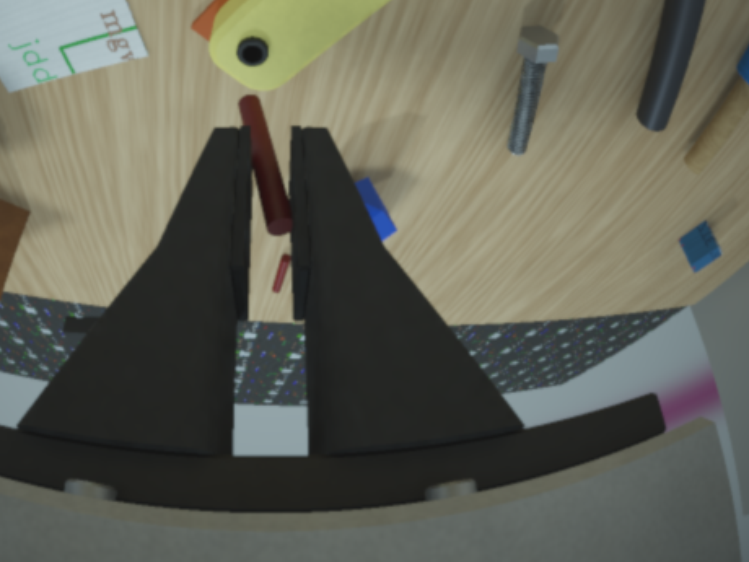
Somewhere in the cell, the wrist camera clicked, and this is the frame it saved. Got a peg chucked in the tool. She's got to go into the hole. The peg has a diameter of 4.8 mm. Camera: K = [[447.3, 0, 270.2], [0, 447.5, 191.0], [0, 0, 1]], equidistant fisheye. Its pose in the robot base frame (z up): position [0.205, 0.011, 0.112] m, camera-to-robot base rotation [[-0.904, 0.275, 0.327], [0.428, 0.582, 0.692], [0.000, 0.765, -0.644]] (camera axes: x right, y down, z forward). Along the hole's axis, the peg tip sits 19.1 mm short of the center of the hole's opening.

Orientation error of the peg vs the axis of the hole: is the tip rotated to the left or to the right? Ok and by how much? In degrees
Left, 11°

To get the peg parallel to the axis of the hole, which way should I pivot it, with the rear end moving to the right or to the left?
Left

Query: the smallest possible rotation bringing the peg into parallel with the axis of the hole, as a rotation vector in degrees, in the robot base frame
[5, 10, 0]

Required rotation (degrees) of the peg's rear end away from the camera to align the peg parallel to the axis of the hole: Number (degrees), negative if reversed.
+1

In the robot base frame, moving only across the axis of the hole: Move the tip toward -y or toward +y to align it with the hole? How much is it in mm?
0.0 mm

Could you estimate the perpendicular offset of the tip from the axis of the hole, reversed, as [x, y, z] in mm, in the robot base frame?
[-0.1, 0.0, 0.0]

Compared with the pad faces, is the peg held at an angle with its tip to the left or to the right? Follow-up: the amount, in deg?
Left, 11°

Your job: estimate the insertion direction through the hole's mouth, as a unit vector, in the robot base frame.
[0.00, 0.00, -1.00]
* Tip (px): [249, 103]
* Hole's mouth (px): [252, 54]
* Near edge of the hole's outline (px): [253, 45]
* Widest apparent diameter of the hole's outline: 22 px
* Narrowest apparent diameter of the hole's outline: 18 px
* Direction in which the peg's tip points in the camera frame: [-0.19, -0.75, 0.63]
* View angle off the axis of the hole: 32°
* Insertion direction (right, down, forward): [0.00, -0.77, 0.64]
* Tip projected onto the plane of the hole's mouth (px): [252, 54]
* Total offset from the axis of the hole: 0.1 mm
